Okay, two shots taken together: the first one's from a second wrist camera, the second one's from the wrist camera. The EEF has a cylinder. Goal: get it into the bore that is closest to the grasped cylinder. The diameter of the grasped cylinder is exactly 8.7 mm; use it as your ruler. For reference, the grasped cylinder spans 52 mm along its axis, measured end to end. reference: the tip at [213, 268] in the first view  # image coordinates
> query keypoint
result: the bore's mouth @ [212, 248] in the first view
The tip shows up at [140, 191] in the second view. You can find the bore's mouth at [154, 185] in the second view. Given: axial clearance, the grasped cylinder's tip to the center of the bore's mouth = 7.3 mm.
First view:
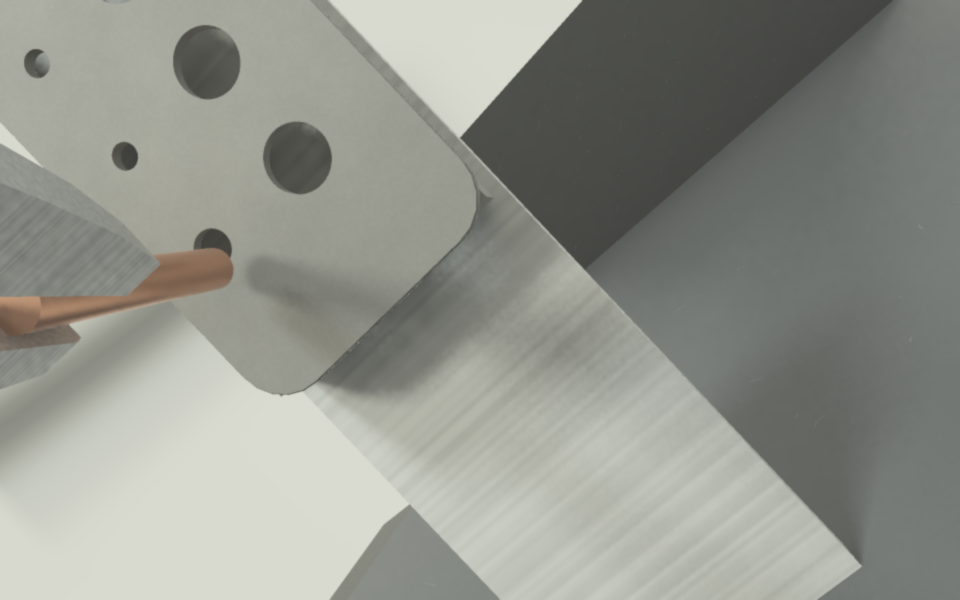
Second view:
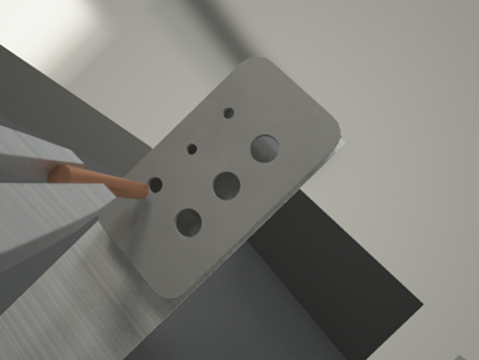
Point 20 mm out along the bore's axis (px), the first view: [158, 254]
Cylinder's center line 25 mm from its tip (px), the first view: [138, 281]
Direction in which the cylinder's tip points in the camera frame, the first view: [0.12, -0.13, 0.98]
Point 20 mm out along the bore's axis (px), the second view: [134, 180]
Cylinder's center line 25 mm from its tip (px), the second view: [110, 186]
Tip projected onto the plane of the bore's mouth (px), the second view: [147, 192]
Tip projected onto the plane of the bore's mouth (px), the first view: [230, 266]
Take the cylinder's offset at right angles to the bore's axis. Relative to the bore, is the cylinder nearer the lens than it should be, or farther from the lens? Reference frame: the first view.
Nearer
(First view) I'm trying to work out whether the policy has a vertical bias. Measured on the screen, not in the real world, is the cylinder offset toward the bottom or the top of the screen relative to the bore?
Bottom
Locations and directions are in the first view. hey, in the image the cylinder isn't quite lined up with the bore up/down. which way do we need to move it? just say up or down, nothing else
up
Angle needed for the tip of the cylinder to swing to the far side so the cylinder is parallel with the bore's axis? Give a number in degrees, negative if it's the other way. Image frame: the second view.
0
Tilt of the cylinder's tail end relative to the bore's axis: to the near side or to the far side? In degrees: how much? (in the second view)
0 degrees
